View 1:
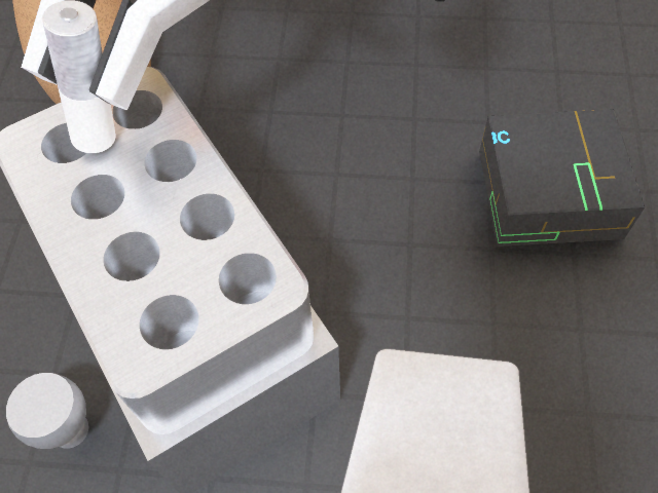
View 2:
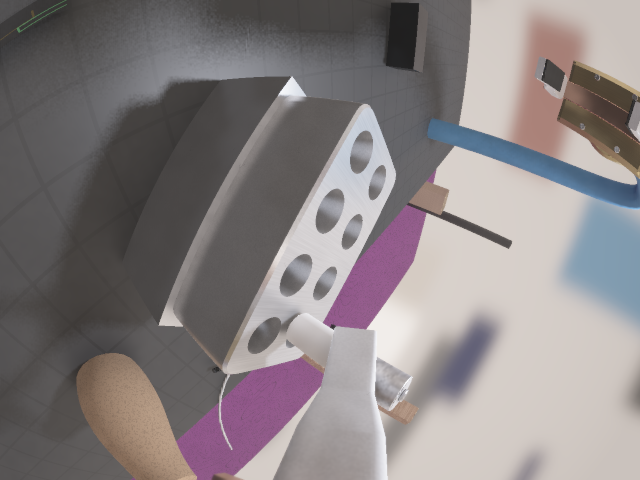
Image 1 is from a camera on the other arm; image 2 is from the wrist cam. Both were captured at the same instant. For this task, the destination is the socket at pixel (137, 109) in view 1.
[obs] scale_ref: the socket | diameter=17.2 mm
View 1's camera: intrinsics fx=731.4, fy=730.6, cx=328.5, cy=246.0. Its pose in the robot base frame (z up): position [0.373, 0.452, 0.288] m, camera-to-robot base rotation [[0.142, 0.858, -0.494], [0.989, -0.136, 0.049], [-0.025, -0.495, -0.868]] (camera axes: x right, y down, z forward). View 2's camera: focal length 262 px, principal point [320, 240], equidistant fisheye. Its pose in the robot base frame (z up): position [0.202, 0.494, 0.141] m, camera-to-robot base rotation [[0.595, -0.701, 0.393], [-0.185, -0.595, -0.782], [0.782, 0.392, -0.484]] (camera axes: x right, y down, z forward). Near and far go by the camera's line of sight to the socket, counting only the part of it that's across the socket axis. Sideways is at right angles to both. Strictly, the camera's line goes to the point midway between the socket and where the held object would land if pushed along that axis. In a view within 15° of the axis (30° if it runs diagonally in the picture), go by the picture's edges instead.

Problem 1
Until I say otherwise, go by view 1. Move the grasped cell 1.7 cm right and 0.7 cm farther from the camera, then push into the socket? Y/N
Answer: No. Tilt the grasped cell's rear end 10° left, pivoting on its tip. Then make that move, and guide it straight in.
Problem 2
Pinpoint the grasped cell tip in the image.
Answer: [93, 137]
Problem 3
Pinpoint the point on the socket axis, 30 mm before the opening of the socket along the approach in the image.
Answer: [112, 44]
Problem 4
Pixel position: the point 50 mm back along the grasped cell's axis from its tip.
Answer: [69, 16]
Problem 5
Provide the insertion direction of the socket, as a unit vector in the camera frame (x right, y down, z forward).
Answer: [0.03, 0.50, 0.87]
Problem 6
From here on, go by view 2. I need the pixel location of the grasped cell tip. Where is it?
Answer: [298, 327]
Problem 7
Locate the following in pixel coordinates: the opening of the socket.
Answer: [265, 336]
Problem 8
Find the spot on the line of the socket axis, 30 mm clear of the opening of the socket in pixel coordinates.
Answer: [329, 385]
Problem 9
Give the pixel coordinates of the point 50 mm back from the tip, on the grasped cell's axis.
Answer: [401, 394]
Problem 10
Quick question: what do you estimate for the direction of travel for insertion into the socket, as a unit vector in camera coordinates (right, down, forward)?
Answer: [-0.78, -0.39, 0.48]
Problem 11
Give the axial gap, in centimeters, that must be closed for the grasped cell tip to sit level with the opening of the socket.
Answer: 0.2 cm
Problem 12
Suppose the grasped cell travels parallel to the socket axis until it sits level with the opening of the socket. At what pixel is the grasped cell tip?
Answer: [294, 324]
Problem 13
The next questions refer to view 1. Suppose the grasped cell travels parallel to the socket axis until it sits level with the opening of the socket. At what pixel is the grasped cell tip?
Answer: [95, 141]
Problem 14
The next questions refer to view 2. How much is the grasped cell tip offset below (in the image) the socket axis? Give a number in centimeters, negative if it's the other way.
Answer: -1.1
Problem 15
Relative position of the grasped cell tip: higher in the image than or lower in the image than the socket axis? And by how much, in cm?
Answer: Higher, 1.1 cm
